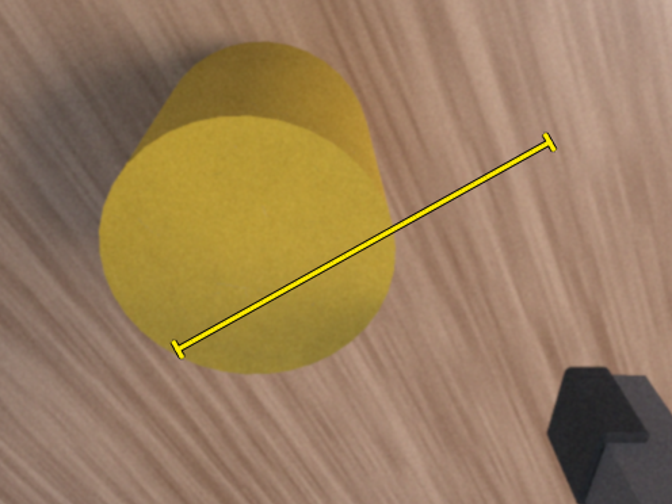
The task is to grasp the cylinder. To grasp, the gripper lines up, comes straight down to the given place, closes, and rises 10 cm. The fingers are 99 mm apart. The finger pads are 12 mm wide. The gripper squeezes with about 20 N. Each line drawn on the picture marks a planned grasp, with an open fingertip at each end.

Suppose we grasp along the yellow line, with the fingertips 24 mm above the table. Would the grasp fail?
Yes.
